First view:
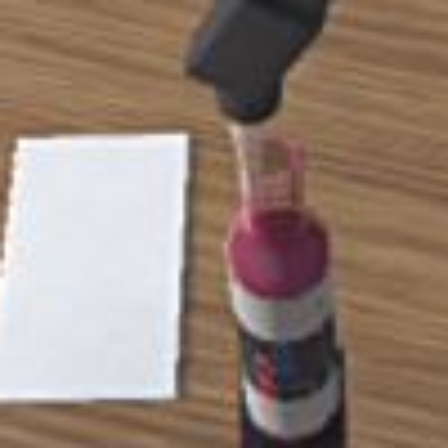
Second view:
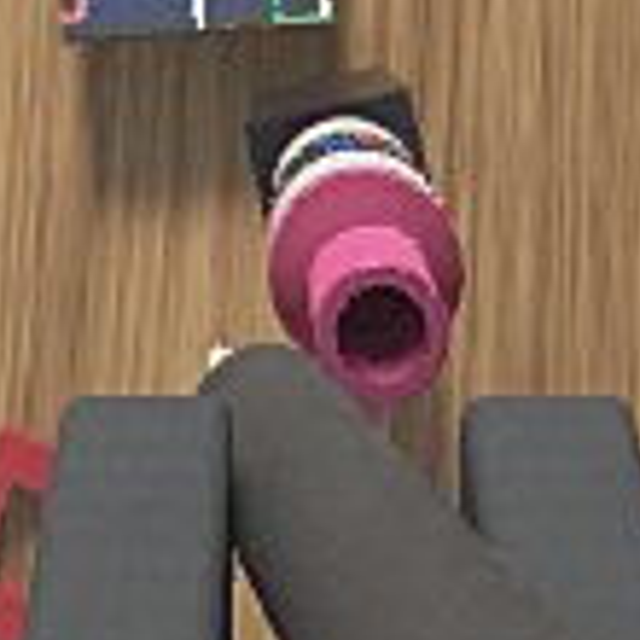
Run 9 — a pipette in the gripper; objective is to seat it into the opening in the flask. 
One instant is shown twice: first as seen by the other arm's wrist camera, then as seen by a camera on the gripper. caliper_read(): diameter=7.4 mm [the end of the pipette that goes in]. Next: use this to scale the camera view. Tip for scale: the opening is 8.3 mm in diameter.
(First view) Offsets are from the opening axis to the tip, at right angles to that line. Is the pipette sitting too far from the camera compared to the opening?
No
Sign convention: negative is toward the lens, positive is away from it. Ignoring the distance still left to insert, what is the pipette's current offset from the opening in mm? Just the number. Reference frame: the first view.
-13
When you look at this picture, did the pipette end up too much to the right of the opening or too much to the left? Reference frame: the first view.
left
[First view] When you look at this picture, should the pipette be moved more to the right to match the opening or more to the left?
right
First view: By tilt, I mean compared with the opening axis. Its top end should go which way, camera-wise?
Toward the camera.
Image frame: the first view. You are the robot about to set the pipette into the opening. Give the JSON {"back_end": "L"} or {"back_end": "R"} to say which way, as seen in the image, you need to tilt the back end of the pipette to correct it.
{"back_end": "L"}
